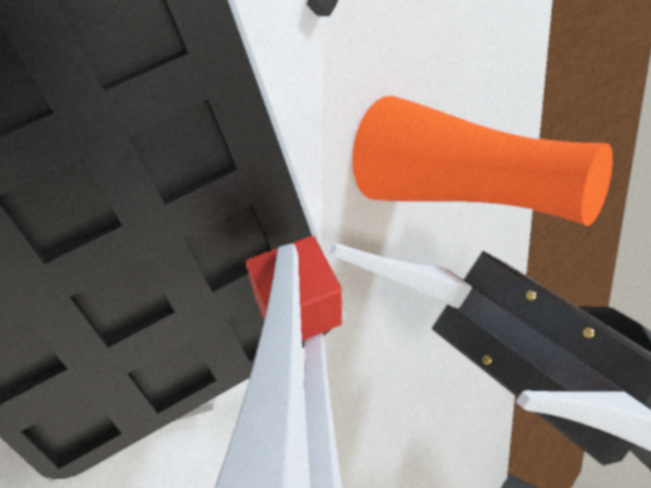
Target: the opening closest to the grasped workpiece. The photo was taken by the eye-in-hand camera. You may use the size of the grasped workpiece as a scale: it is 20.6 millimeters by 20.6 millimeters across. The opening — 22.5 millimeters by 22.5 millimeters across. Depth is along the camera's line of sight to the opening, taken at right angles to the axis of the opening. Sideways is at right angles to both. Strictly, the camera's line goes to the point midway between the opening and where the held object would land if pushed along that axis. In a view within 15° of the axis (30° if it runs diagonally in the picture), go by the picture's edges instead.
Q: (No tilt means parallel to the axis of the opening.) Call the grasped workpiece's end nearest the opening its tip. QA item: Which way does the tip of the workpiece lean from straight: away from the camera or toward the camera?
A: The tip leans 18° toward the camera.
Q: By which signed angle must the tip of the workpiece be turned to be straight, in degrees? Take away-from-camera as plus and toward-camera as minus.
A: +18°
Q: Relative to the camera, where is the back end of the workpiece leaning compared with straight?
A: Away from the camera
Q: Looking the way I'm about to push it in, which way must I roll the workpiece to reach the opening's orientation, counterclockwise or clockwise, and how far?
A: Counterclockwise, 5°.
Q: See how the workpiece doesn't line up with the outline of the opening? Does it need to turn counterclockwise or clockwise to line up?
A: counterclockwise
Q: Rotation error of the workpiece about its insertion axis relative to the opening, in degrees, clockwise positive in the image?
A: +5
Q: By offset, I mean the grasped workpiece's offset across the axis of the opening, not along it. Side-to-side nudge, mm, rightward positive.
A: -9.8 mm
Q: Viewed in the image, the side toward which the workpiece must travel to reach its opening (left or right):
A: Left
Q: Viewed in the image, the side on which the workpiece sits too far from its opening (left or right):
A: Right
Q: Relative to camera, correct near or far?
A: Near
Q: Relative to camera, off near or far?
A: Far
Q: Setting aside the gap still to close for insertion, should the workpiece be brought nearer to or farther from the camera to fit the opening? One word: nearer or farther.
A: nearer
